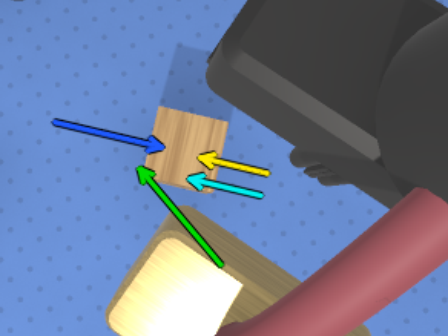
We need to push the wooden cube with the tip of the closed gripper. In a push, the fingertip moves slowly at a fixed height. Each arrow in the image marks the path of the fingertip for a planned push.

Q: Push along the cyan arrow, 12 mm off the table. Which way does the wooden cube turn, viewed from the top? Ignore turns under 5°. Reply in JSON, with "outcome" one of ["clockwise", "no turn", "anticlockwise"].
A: {"outcome": "clockwise"}

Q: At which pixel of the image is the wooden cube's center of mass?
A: (183, 151)

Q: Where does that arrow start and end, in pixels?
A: From (260, 195) to (190, 178)
